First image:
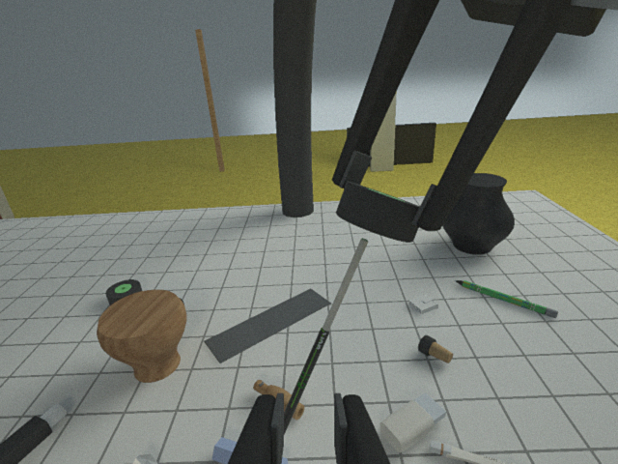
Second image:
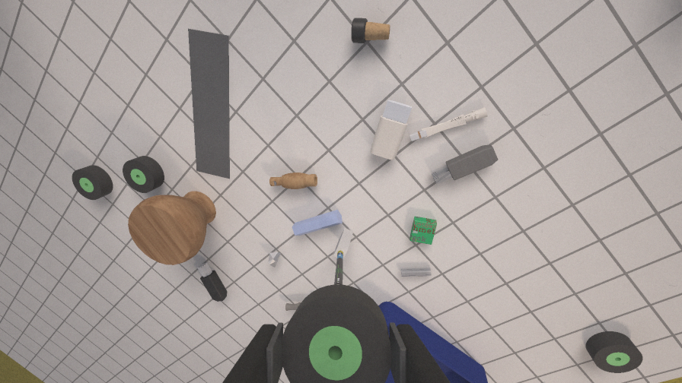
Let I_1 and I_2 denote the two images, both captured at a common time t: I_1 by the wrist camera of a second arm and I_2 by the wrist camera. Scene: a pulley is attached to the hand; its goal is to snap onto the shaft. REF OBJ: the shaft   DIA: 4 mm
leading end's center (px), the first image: [373, 227]
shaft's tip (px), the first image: [365, 239]
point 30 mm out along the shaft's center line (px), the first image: [389, 182]
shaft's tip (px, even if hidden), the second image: [335, 324]
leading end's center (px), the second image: [339, 332]
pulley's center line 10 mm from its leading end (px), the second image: [337, 343]
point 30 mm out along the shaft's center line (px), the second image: [333, 363]
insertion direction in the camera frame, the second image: [0.03, 0.01, 1.00]
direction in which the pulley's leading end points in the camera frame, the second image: [0.09, 0.03, 1.00]
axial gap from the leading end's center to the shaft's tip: 7.2 mm
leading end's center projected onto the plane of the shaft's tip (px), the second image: [339, 324]
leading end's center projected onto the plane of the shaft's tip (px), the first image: [367, 240]
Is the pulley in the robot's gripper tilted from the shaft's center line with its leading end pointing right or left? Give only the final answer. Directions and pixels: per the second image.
right
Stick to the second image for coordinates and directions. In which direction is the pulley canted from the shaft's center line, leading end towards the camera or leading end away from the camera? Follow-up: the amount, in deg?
1 degree away
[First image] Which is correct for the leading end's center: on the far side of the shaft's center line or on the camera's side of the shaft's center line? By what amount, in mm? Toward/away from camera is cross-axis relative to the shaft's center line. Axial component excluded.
0.7 mm to the camera's side
